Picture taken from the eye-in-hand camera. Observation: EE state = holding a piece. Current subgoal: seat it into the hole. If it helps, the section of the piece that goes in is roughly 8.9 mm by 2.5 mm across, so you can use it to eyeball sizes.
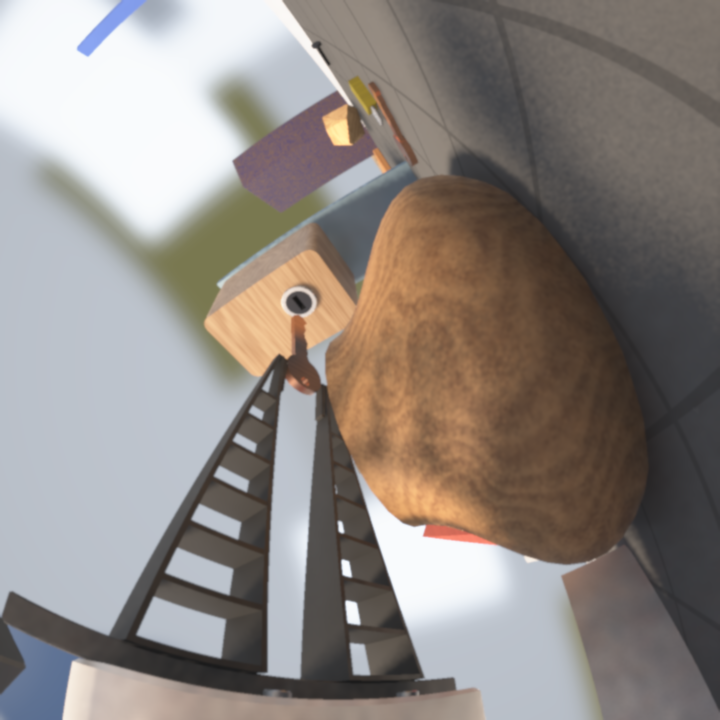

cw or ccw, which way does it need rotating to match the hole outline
cw
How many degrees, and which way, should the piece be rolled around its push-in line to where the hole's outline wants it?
14° clockwise.
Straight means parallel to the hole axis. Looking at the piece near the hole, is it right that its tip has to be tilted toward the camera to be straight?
No
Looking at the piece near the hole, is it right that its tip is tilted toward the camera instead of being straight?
Yes
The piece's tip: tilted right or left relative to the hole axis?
left
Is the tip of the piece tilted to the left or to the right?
The tip is tilted to the left.
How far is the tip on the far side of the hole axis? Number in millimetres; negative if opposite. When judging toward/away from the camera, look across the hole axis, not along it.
-0.9
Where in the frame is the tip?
(299, 317)
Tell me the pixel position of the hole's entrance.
(299, 302)
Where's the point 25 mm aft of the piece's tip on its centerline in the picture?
(300, 349)
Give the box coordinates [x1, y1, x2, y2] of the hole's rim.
[291, 295, 306, 310]
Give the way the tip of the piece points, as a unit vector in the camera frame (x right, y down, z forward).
[-0.15, -0.66, 0.73]
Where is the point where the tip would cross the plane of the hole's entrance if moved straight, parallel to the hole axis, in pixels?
(301, 301)
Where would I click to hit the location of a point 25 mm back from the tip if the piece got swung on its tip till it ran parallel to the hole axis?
(296, 346)
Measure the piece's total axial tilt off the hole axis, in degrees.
6
